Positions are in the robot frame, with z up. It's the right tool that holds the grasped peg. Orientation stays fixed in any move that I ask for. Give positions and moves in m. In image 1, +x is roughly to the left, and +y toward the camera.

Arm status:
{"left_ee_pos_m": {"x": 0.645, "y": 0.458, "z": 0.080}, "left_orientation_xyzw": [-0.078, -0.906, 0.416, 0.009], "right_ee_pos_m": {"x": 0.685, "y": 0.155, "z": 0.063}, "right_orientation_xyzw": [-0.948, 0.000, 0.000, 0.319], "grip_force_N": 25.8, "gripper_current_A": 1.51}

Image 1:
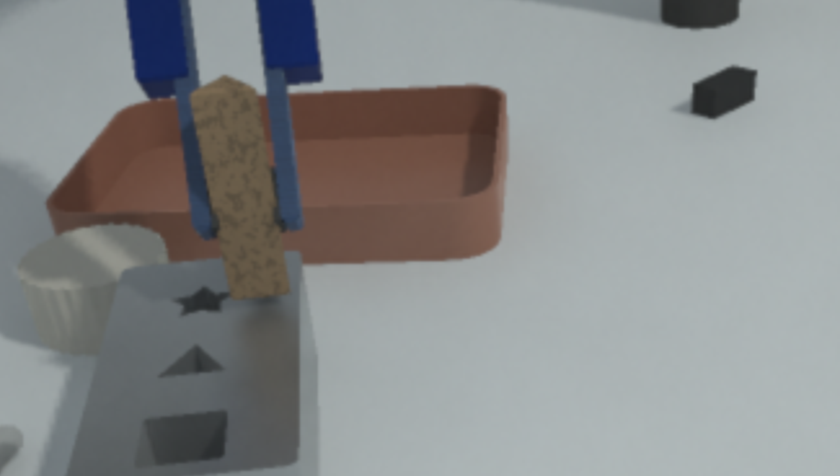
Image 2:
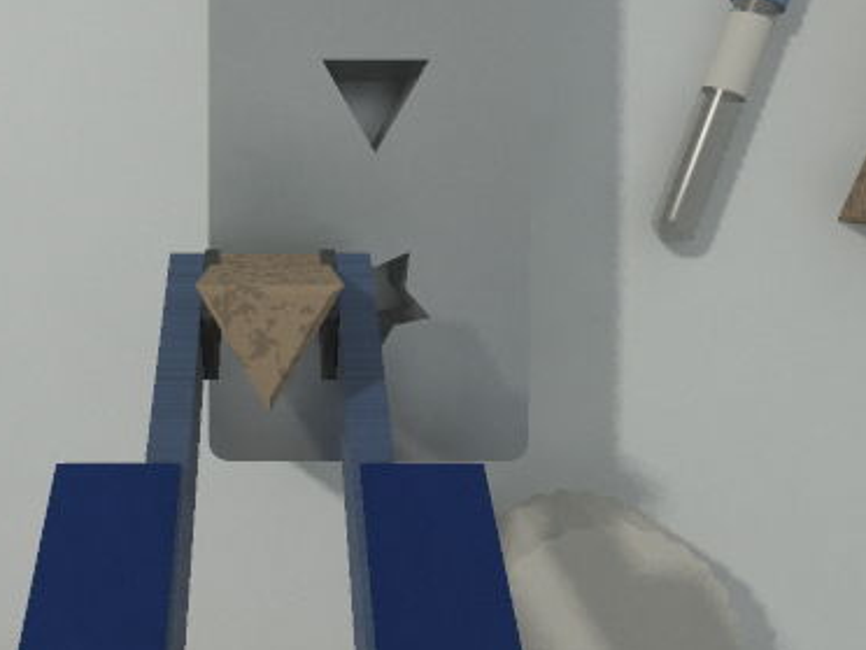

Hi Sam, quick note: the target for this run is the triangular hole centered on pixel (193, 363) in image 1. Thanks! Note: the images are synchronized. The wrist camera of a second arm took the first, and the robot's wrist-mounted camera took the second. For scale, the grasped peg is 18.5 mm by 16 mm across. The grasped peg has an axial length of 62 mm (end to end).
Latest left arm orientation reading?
[-0.078, -0.906, 0.416, 0.009]
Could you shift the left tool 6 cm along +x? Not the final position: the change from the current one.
{"x": 0.060, "y": 0.000, "z": 0.000}
